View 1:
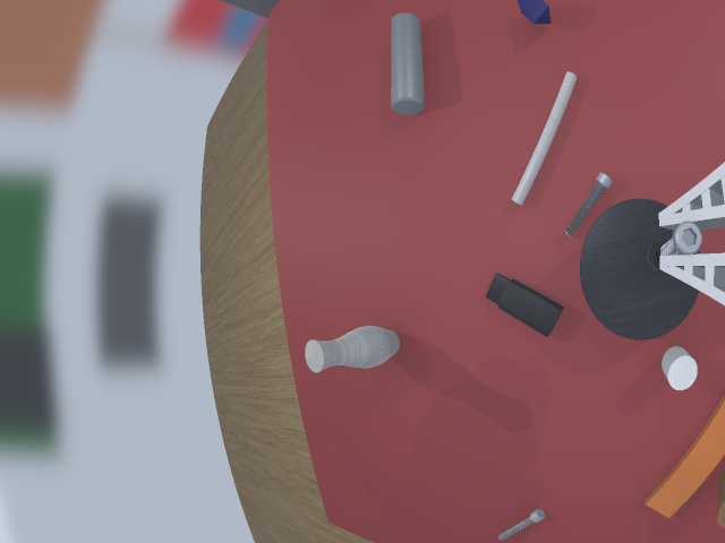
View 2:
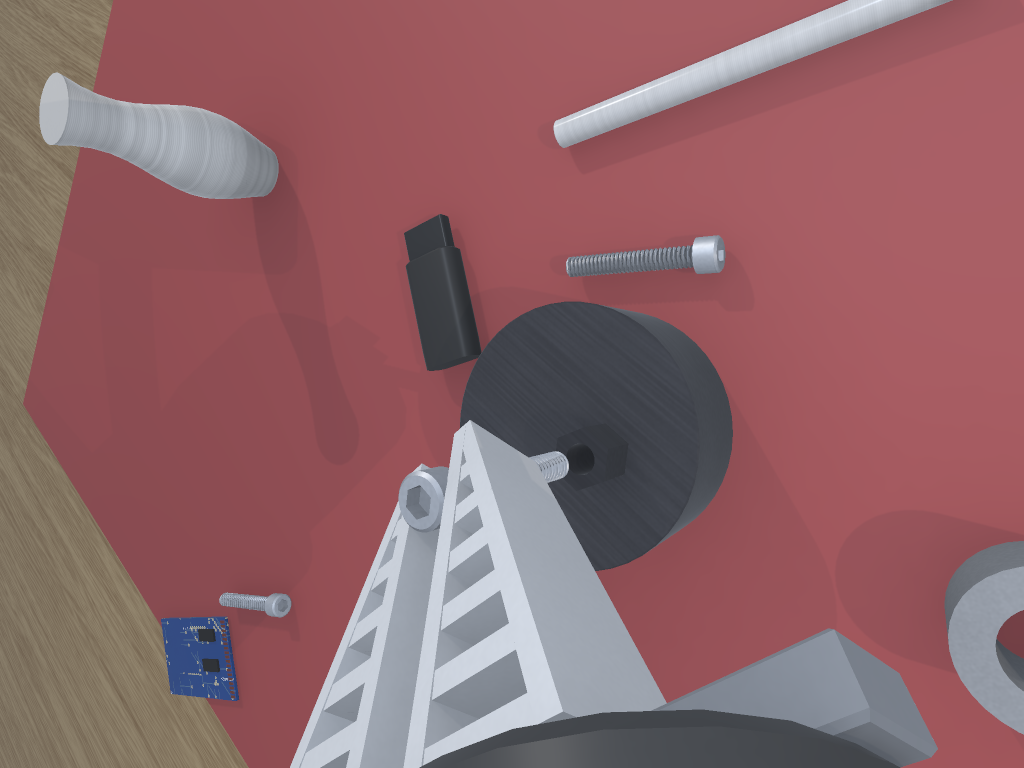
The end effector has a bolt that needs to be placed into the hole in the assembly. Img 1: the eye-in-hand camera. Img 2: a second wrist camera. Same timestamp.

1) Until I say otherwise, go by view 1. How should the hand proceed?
It's lined up and straight, so slide it straight in.
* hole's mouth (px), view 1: (662, 254)
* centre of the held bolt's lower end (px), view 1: (666, 251)
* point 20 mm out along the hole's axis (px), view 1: (670, 250)
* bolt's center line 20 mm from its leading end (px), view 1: (675, 246)
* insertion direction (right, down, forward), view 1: [0.73, 0.04, 0.68]
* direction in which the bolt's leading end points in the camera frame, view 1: [0.73, 0.04, 0.68]
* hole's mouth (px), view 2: (580, 459)
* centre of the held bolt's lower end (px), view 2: (557, 465)
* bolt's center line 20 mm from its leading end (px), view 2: (503, 479)
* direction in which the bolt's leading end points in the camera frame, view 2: [0.55, -0.02, 0.83]
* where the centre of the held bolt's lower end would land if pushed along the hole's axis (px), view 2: (580, 458)
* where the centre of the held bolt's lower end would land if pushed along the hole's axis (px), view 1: (662, 254)

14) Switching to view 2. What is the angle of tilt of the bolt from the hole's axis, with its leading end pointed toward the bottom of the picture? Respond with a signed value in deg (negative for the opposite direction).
0.0
